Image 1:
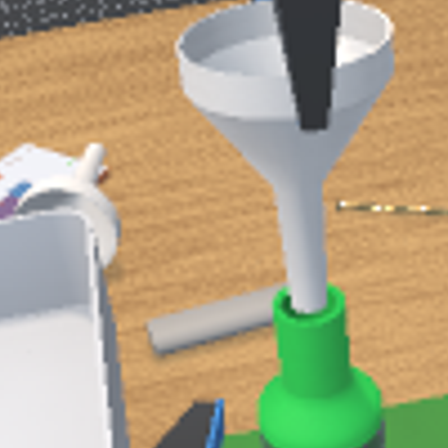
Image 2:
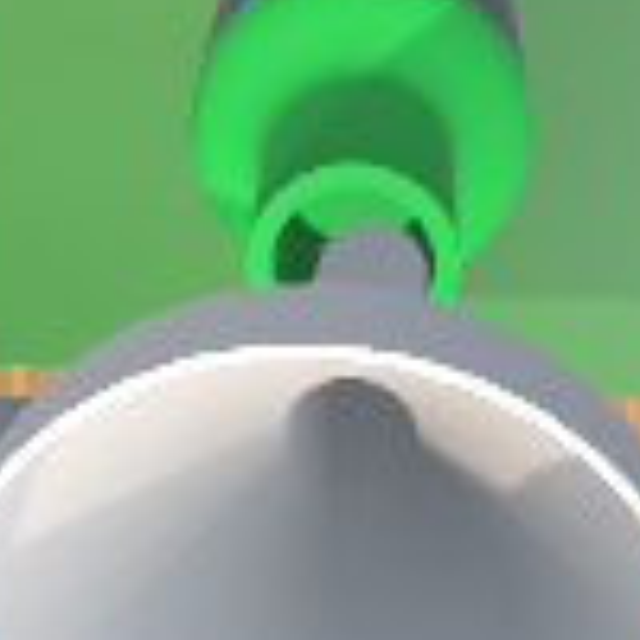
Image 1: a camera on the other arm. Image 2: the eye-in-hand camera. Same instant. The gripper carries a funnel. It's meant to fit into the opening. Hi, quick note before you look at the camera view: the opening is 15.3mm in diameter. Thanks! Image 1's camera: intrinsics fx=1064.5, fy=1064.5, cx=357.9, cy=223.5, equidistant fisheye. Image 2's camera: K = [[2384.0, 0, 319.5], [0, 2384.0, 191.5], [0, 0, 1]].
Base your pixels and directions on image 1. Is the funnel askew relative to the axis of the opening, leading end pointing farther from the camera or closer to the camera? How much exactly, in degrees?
Closer, 2°
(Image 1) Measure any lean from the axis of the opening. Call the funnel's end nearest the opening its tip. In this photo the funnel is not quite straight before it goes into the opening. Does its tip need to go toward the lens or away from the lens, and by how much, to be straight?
Away from the lens, 2°
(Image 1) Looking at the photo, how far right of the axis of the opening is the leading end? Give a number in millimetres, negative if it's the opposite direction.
+0.3
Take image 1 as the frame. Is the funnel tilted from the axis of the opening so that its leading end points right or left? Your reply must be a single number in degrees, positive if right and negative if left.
0
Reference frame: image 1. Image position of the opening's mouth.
[308, 302]
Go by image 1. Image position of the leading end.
[309, 301]
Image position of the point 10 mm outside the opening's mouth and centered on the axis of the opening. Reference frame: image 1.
[305, 273]
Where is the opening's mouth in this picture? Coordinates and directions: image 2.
[353, 264]
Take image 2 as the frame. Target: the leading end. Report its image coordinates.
[372, 271]
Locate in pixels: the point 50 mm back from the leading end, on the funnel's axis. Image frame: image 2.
[340, 517]
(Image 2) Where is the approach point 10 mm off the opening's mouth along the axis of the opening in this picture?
[351, 305]
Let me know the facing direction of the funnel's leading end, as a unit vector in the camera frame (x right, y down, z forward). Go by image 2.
[0.07, -0.33, 0.94]
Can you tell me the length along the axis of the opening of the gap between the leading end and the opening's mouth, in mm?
1.7 mm
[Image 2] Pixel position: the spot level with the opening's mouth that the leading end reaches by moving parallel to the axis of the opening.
[372, 264]
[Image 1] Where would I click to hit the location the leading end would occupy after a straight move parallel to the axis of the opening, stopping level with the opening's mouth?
[310, 306]
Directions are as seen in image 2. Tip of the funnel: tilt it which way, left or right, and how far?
2° to the left
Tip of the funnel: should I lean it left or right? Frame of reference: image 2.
Left.
